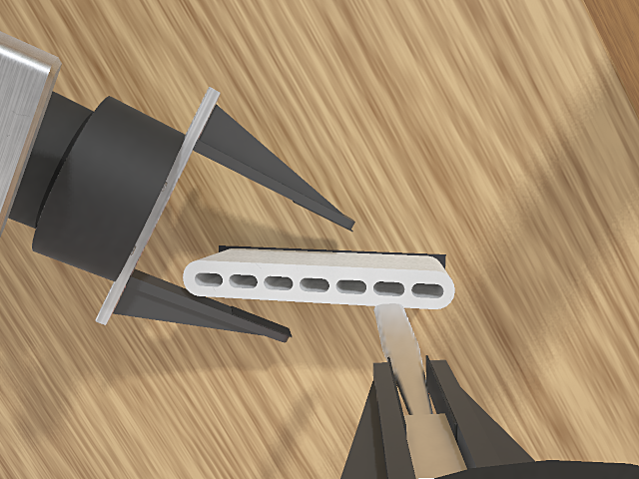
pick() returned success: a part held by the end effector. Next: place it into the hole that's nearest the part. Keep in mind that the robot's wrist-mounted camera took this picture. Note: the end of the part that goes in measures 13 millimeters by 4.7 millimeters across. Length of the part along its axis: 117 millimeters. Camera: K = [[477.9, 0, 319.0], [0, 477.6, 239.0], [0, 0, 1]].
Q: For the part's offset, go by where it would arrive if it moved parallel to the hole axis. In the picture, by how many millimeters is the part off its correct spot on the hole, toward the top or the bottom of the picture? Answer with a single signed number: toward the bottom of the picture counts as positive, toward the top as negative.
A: +4 mm
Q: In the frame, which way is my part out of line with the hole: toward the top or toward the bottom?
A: bottom
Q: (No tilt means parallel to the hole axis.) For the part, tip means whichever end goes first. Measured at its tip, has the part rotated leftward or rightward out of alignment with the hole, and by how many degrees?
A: Leftward, 6°
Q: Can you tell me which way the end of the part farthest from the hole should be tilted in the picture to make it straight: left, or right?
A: Left
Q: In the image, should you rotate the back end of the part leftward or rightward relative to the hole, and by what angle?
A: Leftward, 6°
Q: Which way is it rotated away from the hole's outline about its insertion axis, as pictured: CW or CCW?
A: CCW
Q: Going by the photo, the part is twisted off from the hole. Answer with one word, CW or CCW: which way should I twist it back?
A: CW
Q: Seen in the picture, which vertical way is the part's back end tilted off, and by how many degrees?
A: Down, 5°
